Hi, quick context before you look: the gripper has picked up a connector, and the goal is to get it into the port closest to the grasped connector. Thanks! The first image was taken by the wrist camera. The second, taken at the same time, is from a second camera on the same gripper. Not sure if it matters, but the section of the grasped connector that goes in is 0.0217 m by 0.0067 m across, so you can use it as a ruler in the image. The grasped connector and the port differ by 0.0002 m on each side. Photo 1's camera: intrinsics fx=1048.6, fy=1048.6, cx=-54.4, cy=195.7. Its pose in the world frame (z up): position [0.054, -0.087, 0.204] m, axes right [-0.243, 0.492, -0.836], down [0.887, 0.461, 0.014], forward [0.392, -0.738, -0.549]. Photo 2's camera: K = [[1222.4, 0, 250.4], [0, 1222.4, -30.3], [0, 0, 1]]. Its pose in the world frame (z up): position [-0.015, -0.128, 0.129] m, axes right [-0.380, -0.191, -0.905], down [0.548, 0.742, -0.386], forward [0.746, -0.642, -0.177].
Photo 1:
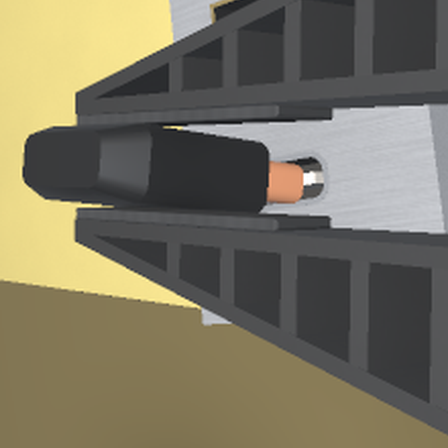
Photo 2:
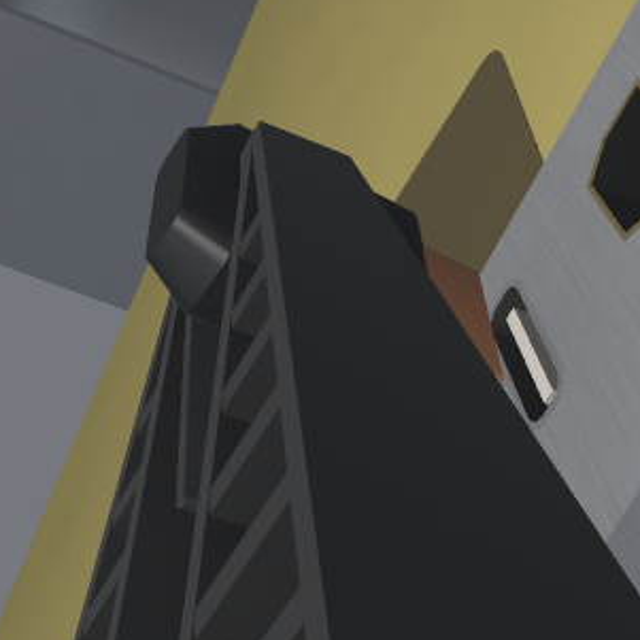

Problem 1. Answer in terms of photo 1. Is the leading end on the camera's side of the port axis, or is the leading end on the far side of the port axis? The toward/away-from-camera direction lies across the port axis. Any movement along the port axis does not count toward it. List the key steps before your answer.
Photo 1: leading end at (252, 183), port at (271, 184)
Photo 2: leading end at (476, 340), port at (522, 350)
Let g be the gap along the axis, d the offset away from photo 1's camera, and s the offset downward in photo 1
s ≈ -0.2 mm
In photo 1 it looks 3.1 mm out along the axis: 0.64 g + 0.77 d = 3.1
In photo 2 it looks 5.5 mm out along the axis: 0.88 g + 0.39 d + 0.26 s = 5.5
Solving: g = 7.2 mm, d = -1.9 mm
Answer: camera's side

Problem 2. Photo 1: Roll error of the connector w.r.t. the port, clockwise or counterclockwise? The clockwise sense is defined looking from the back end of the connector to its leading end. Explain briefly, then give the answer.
Across its leading end, its midline runs from (251, 202) to (254, 164)
Matched to the port, that would run from (253, 202) to (251, 164)
So it's rolled about 9° clockwise
Answer: clockwise

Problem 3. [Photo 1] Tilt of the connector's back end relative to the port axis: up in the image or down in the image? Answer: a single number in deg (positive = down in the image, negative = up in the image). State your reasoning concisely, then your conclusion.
Leading end at (252, 183)
30 mm back along its center line: (123, 167)
If it were straight, that would be at (124, 184)
The difference has a component of 17.4 px up in the image
At about 6.33 px/mm, that's 17.4 / 6.33 = 2.7 mm
Its back end leans asin(2.7 / 30) = 5° that way, so its leading end points down in the image
Answer: -5

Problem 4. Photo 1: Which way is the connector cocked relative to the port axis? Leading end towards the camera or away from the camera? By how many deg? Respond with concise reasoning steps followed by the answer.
Leading end at (252, 183)
30 mm back along its center line: (123, 167)
If it were straight, that would be at (124, 184)
The difference has a component of 1.0 px away from the camera
At about 4.37 px/mm, that's 1.0 / 4.37 = 0.2 mm
Its back end leans asin(0.2 / 30) = 0° that way
Answer: 0°
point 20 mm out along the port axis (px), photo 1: (192, 185)
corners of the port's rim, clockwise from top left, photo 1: (222, 173), (320, 154), (325, 196), (226, 211)
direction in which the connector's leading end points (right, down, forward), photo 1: [0.84, 0.08, 0.54]
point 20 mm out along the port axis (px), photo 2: (380, 296)
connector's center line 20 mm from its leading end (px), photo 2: (337, 272)
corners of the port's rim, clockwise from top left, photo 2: (512, 279), (563, 383), (533, 431), (487, 322)
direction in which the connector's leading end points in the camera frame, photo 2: [0.86, 0.46, 0.20]
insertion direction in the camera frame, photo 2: [0.91, 0.39, 0.18]
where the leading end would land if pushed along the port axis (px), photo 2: (526, 359)
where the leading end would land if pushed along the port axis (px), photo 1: (279, 183)
